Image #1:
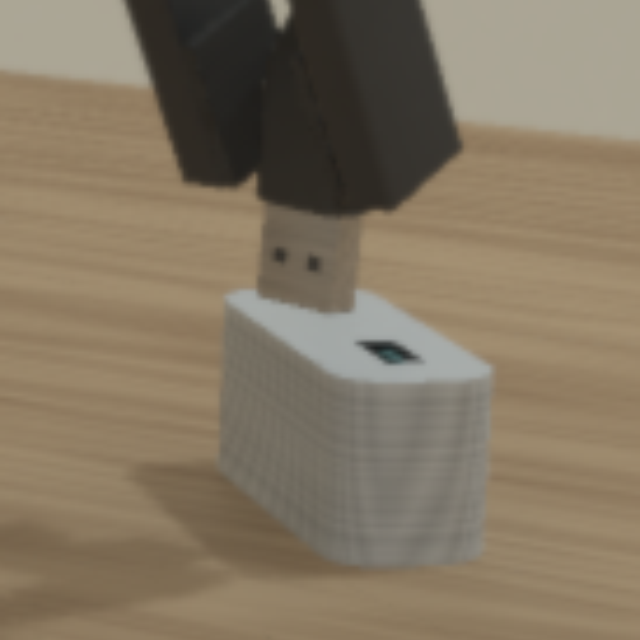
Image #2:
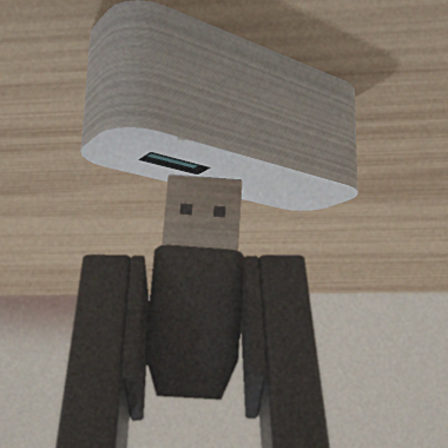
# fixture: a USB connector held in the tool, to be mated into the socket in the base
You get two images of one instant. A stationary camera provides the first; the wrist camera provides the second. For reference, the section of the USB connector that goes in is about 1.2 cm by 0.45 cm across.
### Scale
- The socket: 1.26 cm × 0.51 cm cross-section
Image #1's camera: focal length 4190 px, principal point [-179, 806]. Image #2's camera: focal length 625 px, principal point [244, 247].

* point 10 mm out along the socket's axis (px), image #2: [172, 217]
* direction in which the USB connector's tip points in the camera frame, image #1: [-0.05, 0.94, 0.33]
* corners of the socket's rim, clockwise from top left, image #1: [353, 341], [393, 340], [426, 362], [386, 363]
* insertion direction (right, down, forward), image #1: [-0.01, 0.95, 0.32]
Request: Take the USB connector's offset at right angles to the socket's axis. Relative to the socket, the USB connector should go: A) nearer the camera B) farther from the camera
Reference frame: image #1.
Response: B
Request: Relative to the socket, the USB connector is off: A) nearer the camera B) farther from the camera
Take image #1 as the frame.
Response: A
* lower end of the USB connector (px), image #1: [304, 304]
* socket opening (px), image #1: [390, 352]
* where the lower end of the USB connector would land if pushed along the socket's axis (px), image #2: [206, 143]
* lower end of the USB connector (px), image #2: [205, 180]
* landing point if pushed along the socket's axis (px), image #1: [302, 356]
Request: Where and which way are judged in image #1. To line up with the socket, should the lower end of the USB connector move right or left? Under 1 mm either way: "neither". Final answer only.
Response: right
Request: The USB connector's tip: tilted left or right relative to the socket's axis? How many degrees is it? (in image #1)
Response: left, 3°
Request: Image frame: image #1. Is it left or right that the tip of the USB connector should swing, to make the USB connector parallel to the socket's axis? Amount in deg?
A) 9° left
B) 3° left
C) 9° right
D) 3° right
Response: D
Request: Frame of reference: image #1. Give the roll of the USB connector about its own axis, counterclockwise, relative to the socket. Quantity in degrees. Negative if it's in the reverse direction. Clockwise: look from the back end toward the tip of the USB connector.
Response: 31
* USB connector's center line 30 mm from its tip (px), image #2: [191, 366]
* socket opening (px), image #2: [175, 163]
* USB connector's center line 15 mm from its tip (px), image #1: [316, 180]
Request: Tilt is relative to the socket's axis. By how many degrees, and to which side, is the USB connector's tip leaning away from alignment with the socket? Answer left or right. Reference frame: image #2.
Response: 2 degrees, right
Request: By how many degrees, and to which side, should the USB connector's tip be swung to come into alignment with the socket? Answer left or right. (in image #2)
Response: 2 degrees, left
